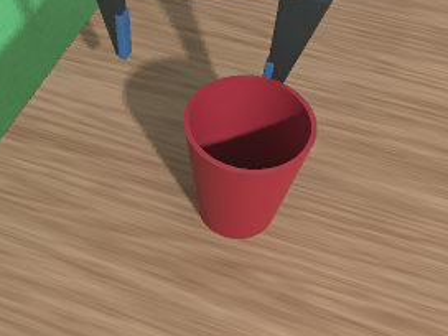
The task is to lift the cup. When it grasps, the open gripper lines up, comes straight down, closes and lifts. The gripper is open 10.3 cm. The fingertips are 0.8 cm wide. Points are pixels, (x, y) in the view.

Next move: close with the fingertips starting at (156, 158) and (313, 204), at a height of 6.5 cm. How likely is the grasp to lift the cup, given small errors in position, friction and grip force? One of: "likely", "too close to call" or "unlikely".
too close to call
